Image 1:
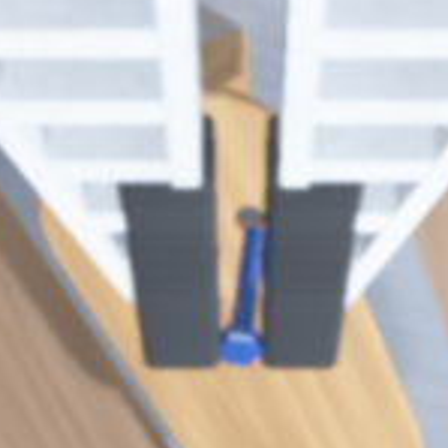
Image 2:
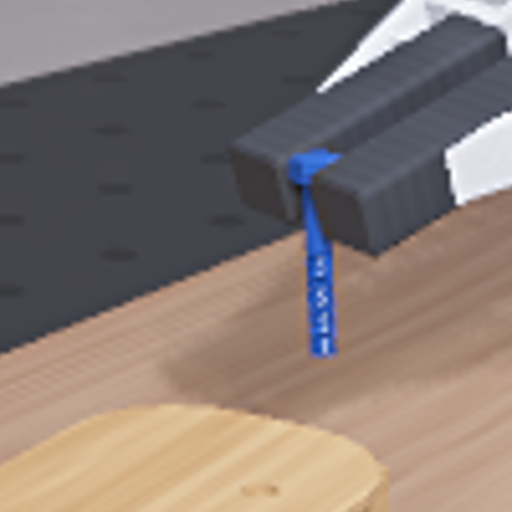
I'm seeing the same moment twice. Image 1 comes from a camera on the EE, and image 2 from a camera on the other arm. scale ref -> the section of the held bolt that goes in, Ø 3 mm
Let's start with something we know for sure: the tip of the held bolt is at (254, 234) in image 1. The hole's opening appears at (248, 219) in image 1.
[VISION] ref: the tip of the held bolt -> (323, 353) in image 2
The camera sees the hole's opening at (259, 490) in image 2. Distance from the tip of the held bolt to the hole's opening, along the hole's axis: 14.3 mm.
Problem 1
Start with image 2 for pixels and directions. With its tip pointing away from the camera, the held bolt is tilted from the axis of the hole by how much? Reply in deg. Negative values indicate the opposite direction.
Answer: -4
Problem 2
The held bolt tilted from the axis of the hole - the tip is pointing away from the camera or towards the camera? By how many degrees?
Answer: towards, 4°
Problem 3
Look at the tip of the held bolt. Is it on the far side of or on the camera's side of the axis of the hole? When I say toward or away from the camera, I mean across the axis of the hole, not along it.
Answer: far side
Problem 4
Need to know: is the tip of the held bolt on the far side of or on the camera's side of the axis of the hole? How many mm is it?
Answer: far side, 4.6 mm
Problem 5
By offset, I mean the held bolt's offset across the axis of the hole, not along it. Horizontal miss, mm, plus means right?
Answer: 6.6 mm
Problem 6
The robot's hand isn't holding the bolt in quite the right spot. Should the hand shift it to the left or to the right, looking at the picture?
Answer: It should shift it to the left.
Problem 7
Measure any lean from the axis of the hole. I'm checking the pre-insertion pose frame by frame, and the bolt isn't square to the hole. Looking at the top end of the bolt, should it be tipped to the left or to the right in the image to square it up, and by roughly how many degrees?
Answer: To the right, about 4°
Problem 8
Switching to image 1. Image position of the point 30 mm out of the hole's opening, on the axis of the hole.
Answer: (249, 368)
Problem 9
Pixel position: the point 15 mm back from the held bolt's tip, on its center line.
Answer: (243, 314)
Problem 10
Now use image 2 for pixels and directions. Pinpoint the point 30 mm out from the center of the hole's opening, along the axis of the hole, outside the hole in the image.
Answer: (264, 225)
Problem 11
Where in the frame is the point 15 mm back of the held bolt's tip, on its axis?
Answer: (317, 218)
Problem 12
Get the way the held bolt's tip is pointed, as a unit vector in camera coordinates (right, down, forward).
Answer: [0.04, 0.93, 0.36]
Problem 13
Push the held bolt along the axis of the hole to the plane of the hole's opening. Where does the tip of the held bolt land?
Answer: (320, 476)
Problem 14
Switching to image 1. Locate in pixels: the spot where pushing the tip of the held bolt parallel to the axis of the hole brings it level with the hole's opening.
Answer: (253, 166)
